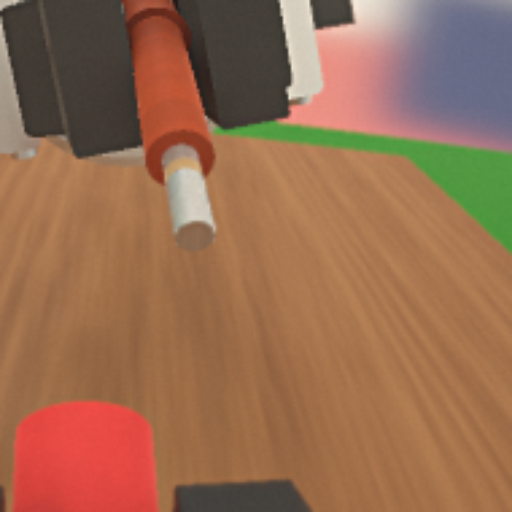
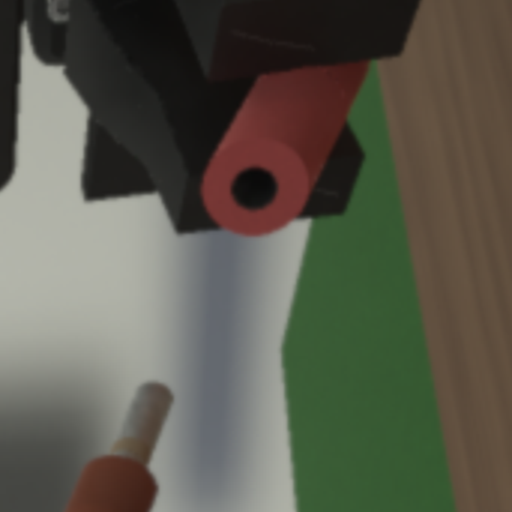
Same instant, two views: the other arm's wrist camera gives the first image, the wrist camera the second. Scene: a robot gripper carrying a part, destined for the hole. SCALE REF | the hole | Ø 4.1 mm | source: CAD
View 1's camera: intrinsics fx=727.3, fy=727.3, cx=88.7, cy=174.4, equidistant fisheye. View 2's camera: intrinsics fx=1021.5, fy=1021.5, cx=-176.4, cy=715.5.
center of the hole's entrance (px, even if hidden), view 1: (83,437)
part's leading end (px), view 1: (195,236)
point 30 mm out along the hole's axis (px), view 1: (79,176)
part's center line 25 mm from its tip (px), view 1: (168,99)
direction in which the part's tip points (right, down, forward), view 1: [0.01, 0.58, -0.81]
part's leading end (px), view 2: (154,396)
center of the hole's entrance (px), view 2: (254,188)
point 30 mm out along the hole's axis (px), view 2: (150,386)
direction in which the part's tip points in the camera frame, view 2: [0.41, -0.81, 0.42]
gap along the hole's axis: 20 mm
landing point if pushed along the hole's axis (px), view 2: (215,278)
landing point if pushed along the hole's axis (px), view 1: (226,422)

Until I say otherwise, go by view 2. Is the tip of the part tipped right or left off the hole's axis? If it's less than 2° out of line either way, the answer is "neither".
left

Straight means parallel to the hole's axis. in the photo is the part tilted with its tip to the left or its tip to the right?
left

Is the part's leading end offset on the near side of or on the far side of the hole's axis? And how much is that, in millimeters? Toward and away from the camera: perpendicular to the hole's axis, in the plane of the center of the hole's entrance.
far side, 10 mm

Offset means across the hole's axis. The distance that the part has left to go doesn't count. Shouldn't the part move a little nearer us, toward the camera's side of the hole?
Yes

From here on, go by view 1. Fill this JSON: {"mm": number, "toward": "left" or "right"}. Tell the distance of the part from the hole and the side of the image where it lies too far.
{"mm": 11, "toward": "right"}
